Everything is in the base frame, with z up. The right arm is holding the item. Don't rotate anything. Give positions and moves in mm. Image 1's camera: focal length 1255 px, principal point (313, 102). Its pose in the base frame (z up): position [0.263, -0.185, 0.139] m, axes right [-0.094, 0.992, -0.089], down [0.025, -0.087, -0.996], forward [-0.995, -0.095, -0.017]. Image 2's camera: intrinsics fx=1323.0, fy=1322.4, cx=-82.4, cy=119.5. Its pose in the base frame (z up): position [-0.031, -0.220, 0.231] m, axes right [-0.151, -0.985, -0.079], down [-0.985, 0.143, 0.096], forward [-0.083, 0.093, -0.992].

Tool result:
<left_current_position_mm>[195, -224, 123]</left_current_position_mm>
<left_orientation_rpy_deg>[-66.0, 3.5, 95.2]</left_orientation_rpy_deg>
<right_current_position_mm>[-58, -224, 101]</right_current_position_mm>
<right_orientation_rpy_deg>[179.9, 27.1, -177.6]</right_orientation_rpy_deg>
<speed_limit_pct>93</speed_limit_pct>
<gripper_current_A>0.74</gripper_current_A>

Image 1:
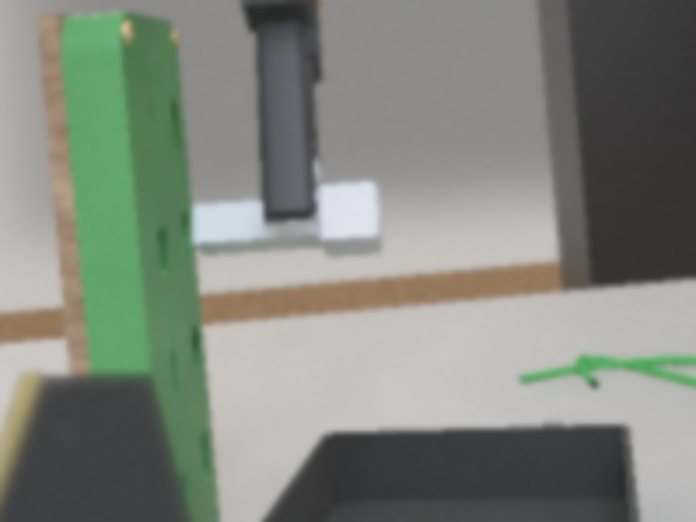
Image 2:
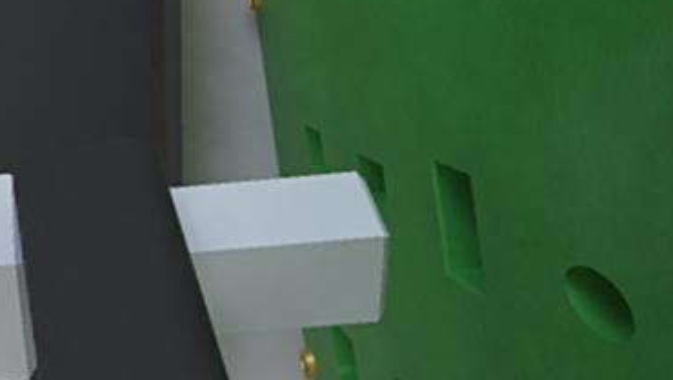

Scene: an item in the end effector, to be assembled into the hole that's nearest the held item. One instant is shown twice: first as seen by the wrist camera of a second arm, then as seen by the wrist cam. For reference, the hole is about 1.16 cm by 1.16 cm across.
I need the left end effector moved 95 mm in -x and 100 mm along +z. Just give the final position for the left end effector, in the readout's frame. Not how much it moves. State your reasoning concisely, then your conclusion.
Now at [195, -224, 123]
Move by [-95, 0, 100]
x: 195 - 95 = 100
y: -224 + 0 = -224
z: 123 + 100 = 223
So: [100, -224, 223]
